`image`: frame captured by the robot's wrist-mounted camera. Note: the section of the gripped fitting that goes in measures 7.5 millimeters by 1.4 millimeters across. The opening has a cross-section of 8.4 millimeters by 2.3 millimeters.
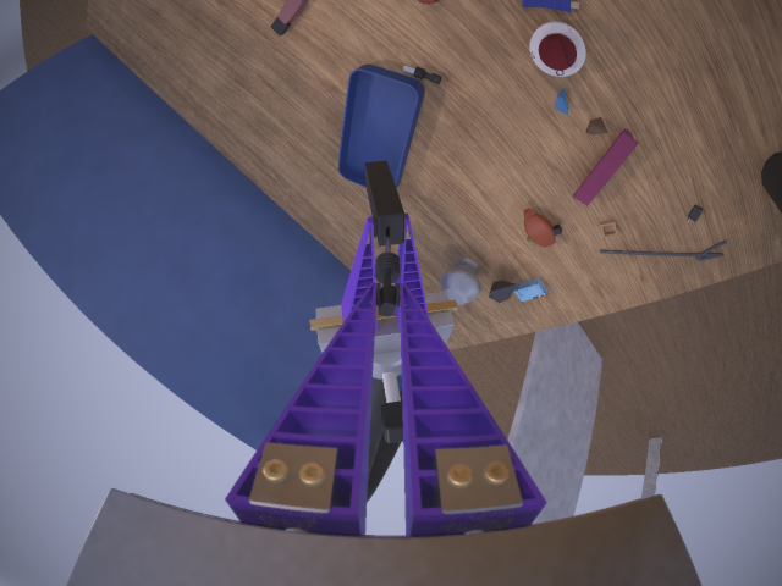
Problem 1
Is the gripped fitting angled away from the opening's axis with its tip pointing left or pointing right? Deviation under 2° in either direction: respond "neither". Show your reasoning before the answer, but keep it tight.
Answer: Tip at [387, 241]
30 mm back along its center line: [387, 282]
If it were straight, that would be at [397, 281]
The difference has a component of 10.4 px left
At about 1.99 px/mm, that's 10.4 / 1.99 = 5.2 mm
Its back end leans asin(5.2 / 30) = 10° that way, so its tip points right
Answer: Right

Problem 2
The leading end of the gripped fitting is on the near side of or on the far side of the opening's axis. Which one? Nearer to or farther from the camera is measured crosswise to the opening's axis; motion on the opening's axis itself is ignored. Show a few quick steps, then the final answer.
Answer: Tip at [387, 241], opening at [388, 232]
Gap along the axis ≈ 5.9 mm
Pushed straight in, it lands at [386, 235]
Its miss has a component of 2.1 px to the far side
Scale that way ≈ 1.31 px/mm
Offset = 2.1 / 1.31 = 1.6 mm
Answer: Far side

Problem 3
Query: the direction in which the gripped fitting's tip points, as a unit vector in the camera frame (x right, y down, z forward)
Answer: [0.00, -0.77, 0.64]

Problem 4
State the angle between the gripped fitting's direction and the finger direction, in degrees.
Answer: 22

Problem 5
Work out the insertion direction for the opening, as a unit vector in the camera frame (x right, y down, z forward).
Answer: [-0.17, -0.76, 0.63]

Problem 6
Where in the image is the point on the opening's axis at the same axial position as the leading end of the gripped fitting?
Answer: [389, 239]

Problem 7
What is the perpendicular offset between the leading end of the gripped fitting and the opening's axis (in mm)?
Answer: 2.1
